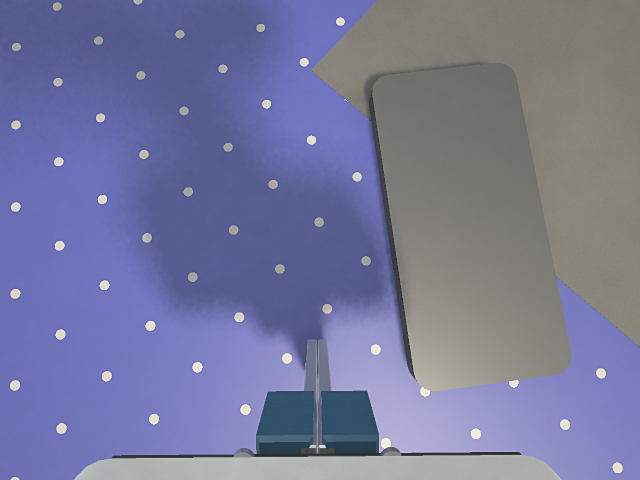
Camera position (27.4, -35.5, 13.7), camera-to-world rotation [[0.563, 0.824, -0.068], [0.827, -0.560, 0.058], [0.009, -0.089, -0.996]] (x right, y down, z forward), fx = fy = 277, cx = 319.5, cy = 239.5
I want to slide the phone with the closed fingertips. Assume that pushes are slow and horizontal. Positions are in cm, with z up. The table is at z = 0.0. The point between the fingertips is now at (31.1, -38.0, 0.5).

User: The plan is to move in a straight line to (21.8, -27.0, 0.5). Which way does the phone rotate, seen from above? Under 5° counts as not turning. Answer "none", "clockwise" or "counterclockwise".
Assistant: clockwise
